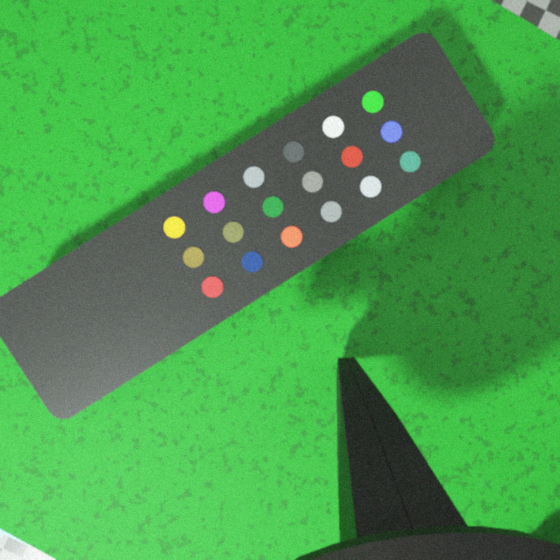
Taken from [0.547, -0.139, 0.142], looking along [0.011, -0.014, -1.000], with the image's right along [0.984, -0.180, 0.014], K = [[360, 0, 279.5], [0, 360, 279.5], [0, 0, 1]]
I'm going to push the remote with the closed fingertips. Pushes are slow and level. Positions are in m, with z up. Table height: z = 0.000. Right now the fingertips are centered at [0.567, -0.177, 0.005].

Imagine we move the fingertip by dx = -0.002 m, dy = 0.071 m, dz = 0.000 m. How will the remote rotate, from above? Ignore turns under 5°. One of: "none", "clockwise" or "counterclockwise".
counterclockwise

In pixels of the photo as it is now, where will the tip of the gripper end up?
[305, 180]
